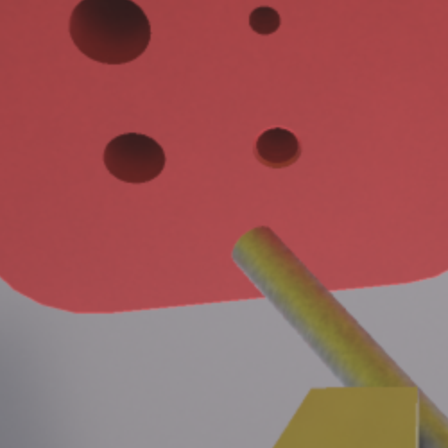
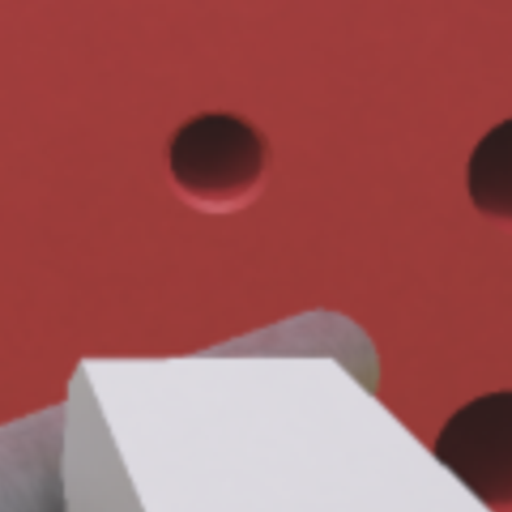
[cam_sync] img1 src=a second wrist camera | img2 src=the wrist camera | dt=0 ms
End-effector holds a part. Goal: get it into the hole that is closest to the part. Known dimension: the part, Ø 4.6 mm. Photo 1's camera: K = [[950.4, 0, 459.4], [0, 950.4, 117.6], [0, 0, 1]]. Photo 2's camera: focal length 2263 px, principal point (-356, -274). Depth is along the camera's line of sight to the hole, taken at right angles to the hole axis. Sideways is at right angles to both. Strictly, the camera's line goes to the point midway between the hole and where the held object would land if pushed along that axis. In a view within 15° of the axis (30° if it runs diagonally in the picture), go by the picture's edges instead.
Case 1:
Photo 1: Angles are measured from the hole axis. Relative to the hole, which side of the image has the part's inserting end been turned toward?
Left

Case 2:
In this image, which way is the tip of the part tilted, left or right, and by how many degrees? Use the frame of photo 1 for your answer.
Left, 33 degrees

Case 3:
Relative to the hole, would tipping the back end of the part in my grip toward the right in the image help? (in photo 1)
No

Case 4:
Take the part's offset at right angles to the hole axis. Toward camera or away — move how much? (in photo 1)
1.1 mm away from the camera.

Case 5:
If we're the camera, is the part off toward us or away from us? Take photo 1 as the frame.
toward us

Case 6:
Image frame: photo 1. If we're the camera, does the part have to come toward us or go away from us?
away from us

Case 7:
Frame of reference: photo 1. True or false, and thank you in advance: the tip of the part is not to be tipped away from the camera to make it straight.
False

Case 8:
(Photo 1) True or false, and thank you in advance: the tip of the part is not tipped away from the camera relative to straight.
True

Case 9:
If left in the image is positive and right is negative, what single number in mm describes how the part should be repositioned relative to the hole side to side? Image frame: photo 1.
-2.3 mm

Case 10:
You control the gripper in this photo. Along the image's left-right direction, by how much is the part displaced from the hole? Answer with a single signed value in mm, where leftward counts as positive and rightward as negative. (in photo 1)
+2.3 mm
